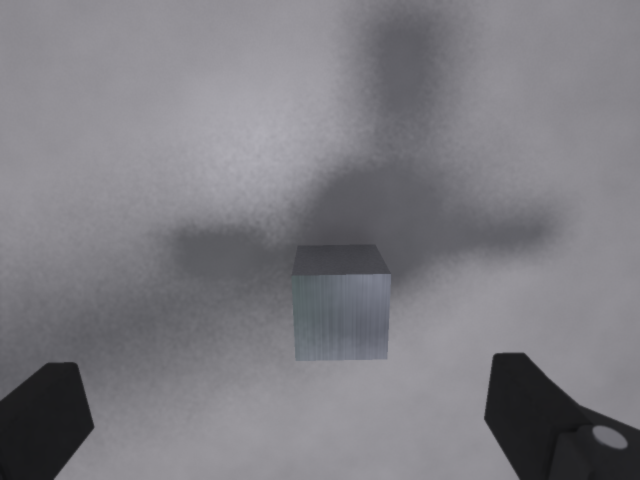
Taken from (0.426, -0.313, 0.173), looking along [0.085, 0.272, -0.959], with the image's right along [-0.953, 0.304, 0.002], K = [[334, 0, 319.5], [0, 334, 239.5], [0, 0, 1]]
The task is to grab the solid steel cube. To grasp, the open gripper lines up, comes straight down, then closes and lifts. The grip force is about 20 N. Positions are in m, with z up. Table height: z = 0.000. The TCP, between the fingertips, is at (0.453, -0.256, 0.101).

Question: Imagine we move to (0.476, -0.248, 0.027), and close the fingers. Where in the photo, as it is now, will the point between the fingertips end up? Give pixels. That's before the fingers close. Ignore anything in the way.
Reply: (261, 306)

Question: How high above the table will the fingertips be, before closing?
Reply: 0.027 m

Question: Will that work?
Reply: No.
